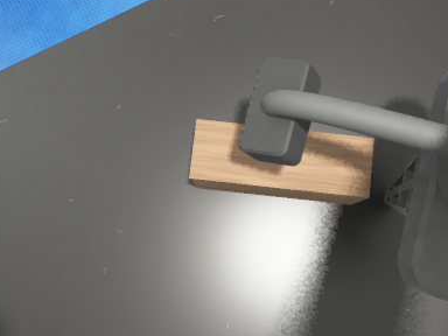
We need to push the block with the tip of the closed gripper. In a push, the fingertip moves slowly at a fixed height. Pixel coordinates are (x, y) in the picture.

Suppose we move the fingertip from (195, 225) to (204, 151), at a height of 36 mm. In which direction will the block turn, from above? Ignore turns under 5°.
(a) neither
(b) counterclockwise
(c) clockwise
c
